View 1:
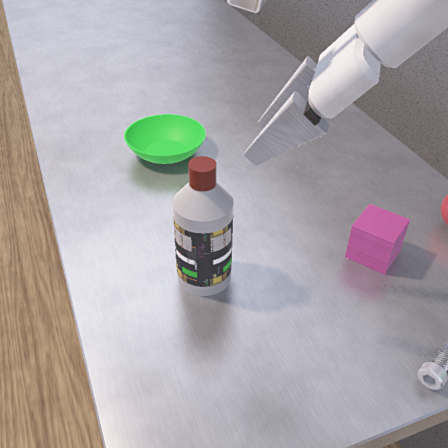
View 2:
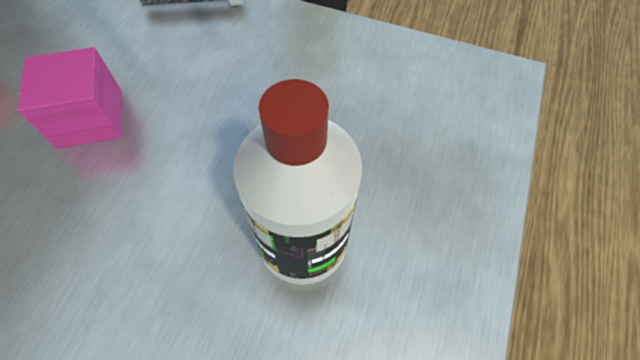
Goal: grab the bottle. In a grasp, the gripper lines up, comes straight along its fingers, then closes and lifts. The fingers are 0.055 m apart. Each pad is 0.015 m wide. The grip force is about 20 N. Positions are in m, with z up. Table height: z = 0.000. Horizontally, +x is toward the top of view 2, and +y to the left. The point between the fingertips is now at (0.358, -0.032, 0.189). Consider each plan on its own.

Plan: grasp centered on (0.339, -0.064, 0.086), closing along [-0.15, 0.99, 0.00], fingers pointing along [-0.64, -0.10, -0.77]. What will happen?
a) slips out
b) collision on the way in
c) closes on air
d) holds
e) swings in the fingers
b

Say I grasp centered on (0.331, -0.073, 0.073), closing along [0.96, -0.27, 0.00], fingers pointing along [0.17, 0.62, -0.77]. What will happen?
A finger hits the bottle on the way in.

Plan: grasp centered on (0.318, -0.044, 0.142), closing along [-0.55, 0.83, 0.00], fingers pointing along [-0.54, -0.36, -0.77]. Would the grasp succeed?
No.

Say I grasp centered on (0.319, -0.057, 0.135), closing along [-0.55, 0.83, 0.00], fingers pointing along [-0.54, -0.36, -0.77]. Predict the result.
It's held firmly, and lifts cleanly.

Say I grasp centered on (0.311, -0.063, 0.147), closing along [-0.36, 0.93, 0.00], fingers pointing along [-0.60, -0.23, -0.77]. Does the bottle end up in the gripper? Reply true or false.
true

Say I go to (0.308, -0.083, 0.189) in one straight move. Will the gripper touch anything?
No

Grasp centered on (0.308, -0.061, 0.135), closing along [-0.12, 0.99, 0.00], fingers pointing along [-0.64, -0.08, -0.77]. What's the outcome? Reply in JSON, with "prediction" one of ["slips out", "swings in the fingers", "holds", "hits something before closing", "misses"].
{"prediction": "holds"}

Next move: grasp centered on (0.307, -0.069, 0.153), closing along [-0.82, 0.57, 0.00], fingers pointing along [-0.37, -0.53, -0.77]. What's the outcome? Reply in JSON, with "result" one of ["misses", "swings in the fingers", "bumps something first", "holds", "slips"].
{"result": "holds"}

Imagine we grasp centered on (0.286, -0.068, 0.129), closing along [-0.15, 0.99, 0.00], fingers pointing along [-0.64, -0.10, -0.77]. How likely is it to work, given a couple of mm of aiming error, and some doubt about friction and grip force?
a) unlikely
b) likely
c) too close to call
b

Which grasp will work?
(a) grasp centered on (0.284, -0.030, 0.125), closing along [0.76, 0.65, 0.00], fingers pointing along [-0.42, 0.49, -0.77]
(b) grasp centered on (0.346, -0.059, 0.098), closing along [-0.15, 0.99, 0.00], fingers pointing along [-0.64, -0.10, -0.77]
(a)

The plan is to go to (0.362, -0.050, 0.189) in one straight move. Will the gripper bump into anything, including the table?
No.
